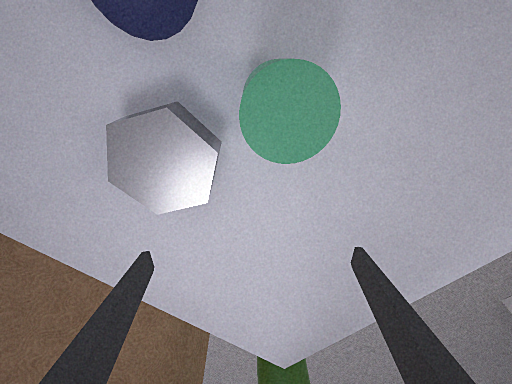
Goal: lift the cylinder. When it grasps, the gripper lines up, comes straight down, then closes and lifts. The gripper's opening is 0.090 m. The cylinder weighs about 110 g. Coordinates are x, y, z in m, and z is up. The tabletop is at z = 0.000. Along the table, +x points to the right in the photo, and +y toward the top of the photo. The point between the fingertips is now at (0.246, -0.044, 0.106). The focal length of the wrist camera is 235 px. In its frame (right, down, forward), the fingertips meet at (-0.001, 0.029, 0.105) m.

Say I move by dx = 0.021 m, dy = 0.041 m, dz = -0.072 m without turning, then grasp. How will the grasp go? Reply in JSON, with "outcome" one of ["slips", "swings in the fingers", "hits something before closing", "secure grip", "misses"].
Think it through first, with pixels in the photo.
Open fingertips: (212, 126) and (355, 124)
Their height above the table: 0.034 m
Way in: clear.
The fingers overlap it by 0.027 m from their tips.
Width at the pads: 0.050 m
Once gripped, the pads press on it about 5° from head-on.
Weight: about 110 g
Center of mass: (282, 106), 0.011 m horizontally from the middle of where it's gripped
The pads can hold that.
Answer: {"outcome": "secure grip"}

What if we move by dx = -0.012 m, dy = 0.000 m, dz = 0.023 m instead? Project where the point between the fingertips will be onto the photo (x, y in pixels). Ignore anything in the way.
(219, 305)

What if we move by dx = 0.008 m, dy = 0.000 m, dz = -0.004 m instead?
(269, 250)

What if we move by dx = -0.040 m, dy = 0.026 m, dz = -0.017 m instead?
(165, 188)

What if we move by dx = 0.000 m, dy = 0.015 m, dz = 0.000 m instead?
(252, 230)
